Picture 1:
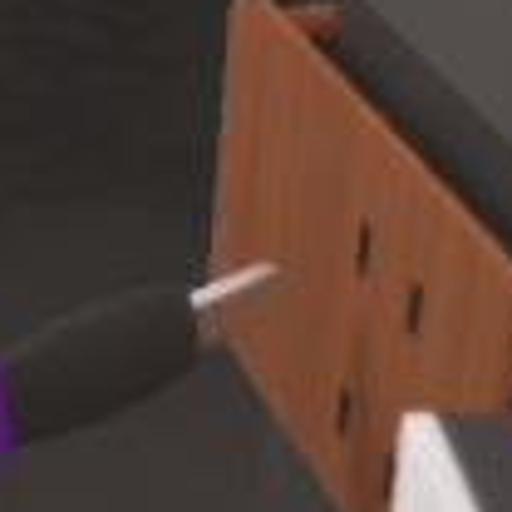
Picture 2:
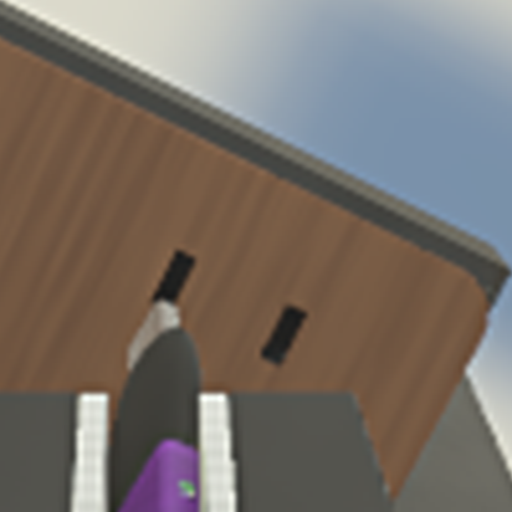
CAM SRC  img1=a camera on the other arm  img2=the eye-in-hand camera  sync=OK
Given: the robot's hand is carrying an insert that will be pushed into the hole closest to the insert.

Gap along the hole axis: 10.0 mm
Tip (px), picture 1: (277, 286)
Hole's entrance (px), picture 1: (363, 249)
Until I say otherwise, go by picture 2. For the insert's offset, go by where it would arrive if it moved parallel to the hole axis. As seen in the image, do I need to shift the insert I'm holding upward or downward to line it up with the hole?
upward
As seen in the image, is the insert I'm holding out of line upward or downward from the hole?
downward
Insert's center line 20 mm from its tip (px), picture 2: (153, 417)
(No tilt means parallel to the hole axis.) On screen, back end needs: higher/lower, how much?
Higher, 13.6°
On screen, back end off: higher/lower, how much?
Lower, 13.6°
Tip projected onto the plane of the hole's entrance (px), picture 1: (360, 274)
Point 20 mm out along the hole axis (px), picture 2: (161, 316)
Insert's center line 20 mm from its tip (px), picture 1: (117, 355)
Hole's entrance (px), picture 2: (173, 280)
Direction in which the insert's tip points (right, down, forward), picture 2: [0.00, -0.43, 0.90]
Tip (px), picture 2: (153, 325)
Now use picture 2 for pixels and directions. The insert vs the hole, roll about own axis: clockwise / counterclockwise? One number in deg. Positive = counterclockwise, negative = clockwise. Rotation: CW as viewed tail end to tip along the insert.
-1.7
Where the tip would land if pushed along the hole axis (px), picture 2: (159, 307)
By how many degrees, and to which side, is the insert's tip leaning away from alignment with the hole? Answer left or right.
3.7 degrees, left
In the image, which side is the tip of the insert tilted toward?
Left
